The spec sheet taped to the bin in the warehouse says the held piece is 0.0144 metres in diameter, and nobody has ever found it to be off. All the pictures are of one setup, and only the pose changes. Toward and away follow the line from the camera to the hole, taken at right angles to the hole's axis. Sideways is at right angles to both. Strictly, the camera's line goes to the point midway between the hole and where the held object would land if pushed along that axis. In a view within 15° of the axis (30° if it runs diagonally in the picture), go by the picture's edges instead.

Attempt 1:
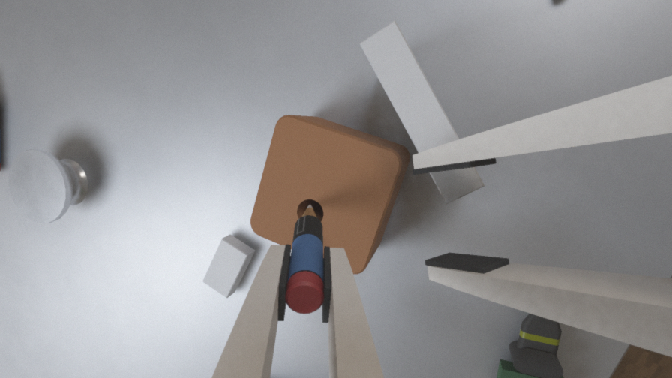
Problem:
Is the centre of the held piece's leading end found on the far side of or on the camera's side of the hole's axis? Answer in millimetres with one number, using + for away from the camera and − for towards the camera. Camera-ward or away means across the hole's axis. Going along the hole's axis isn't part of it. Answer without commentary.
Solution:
-3.0

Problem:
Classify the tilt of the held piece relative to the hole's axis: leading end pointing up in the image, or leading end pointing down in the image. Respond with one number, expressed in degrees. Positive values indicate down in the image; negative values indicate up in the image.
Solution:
-19

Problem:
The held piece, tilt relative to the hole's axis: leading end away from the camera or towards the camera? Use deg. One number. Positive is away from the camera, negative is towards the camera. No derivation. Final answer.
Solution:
9

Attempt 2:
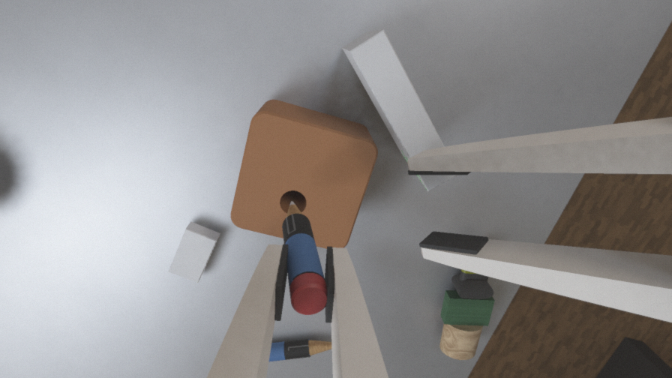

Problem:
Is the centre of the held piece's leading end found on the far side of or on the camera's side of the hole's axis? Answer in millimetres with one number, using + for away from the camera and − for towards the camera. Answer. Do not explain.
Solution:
-6.9

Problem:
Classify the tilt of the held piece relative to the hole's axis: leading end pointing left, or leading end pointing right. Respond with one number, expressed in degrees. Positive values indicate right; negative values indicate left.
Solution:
-8

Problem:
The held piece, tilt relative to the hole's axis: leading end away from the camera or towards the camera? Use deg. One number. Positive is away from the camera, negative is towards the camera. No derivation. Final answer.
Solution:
-1

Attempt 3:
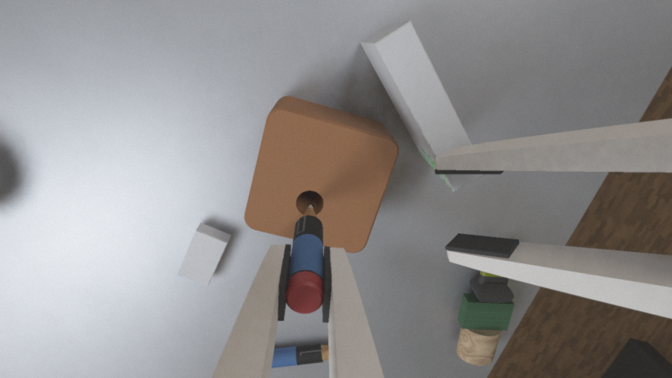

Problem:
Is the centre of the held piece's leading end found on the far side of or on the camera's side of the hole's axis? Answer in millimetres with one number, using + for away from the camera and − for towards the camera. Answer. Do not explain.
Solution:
-0.7

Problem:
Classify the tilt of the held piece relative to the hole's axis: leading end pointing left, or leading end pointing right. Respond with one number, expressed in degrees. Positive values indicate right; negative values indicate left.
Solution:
0

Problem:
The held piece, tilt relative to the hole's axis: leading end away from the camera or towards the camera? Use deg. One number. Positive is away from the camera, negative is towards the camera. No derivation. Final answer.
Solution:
0

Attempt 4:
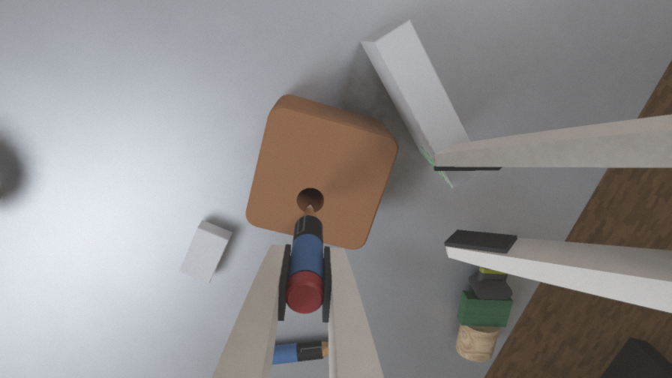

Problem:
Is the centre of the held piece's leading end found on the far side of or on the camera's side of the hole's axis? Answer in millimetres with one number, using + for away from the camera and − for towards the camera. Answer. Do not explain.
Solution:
0.0

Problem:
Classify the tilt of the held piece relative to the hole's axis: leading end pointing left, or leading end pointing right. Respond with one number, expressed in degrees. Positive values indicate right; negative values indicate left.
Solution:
0

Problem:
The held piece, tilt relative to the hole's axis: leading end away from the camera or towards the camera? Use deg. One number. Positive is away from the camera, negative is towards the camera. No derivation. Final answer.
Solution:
0

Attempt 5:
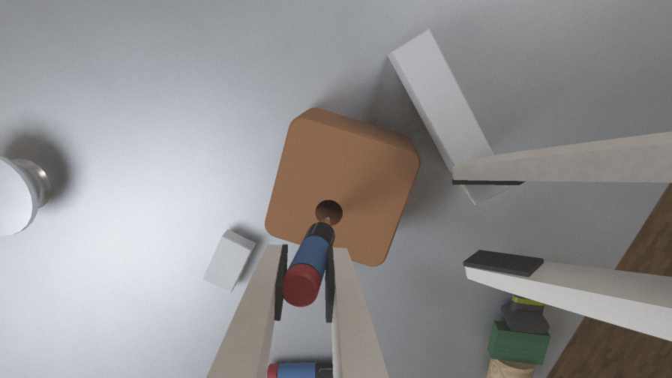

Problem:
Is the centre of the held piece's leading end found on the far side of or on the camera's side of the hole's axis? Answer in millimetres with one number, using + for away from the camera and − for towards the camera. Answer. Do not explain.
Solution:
2.3

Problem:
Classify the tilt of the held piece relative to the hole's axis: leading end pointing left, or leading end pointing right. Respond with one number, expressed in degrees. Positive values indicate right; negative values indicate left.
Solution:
2

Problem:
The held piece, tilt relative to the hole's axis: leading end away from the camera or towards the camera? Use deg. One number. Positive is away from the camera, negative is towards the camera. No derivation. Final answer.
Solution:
3

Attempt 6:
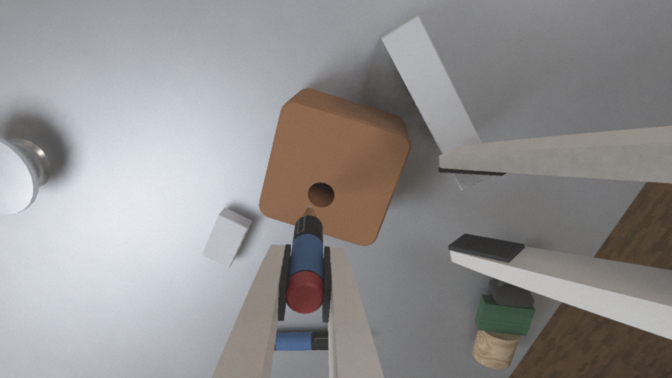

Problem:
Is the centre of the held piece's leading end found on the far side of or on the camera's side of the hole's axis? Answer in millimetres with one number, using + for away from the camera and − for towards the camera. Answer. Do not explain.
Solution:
3.4

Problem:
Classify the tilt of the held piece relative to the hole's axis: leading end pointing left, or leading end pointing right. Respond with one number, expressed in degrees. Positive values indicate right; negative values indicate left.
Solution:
-7

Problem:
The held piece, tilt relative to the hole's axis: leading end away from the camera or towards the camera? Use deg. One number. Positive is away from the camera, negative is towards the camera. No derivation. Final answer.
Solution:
4
